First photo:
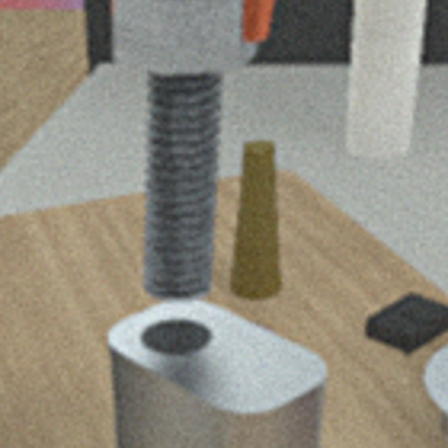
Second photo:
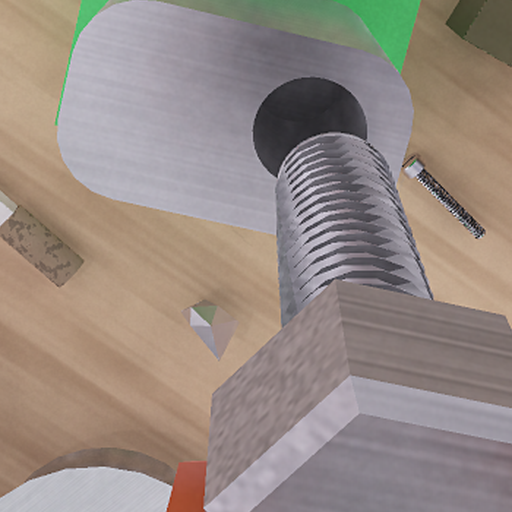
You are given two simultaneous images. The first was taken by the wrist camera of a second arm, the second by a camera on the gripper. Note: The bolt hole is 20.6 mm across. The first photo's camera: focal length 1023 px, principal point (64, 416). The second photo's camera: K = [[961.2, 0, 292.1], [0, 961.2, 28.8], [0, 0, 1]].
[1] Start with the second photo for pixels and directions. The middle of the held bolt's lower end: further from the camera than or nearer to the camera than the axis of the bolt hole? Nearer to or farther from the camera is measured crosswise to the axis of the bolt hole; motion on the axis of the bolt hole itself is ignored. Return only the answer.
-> Further

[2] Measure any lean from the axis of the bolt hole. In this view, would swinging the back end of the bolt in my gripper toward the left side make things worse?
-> Yes

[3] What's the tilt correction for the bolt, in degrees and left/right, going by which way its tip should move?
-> 2° left

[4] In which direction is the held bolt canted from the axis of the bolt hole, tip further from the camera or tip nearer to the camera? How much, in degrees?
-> 4 degrees nearer

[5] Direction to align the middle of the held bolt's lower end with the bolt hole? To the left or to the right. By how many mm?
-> 1.7 mm left

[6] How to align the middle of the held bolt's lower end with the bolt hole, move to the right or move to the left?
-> Left
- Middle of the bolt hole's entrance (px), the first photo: (176, 336)
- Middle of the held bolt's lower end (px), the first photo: (177, 289)
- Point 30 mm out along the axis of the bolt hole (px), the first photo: (174, 238)
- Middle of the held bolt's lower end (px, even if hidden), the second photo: (333, 185)
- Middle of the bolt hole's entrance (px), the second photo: (310, 133)
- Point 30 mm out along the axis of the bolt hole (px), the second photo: (323, 191)
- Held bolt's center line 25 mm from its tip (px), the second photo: (347, 256)
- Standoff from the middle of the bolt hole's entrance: 11.5 mm
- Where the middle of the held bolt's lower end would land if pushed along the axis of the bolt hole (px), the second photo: (327, 163)
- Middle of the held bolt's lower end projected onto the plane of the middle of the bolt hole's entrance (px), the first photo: (178, 324)
